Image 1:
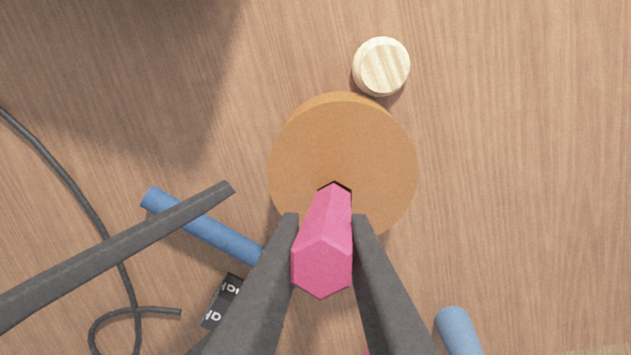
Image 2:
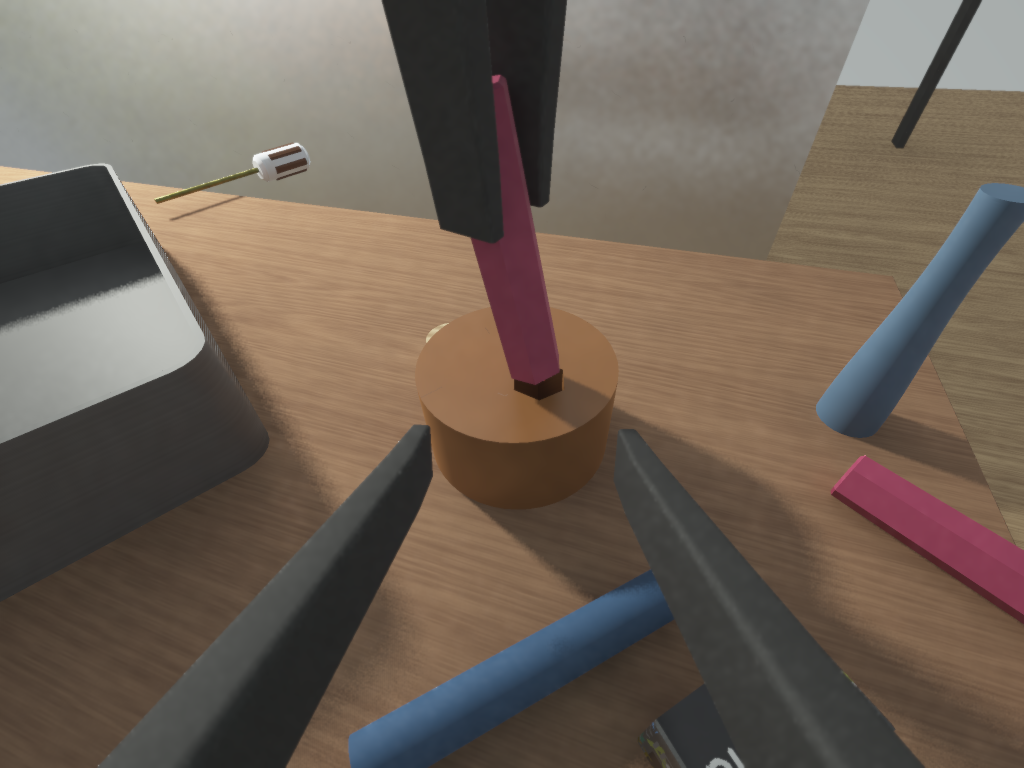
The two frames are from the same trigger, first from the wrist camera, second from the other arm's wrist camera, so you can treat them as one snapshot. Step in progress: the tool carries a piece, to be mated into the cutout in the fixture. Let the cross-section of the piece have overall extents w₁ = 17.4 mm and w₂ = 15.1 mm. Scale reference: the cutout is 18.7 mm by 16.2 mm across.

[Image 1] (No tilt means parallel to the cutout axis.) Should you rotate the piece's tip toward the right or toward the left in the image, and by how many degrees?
Toward the left, 3°
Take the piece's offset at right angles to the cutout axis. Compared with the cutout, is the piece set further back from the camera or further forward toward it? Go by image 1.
Further forward
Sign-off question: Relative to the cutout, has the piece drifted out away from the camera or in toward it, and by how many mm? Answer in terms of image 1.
In toward the camera, 0.7 mm
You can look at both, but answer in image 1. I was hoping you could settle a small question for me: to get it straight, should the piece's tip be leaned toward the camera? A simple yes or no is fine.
Yes
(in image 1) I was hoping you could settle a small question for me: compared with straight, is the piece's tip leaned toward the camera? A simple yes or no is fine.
No
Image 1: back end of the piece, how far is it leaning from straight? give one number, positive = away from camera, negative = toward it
-11°
